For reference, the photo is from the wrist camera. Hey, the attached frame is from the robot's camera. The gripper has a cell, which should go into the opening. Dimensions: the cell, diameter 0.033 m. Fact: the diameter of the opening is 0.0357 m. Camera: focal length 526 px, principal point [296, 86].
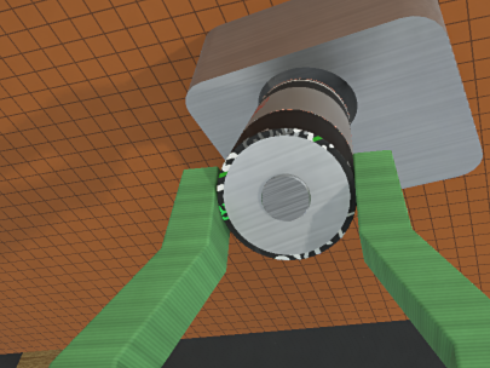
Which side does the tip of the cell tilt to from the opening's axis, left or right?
right

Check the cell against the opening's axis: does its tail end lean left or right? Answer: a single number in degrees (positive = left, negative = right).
2.2

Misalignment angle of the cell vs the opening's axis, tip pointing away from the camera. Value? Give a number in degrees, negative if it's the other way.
28.3

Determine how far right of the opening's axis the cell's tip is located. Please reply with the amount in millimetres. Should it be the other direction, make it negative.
-1.5

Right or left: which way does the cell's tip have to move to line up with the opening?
right

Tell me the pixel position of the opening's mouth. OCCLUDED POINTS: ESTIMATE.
[307, 106]

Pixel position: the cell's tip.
[302, 124]

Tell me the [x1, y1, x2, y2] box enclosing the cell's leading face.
[255, 78, 349, 169]

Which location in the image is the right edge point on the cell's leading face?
[349, 128]

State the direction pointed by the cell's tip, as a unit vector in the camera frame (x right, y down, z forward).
[0.07, -0.20, 0.98]

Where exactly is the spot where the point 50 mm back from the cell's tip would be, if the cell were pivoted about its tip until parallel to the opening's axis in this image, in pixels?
[293, 252]

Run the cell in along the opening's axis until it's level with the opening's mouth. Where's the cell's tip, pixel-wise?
[303, 106]

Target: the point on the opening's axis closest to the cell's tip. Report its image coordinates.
[306, 124]
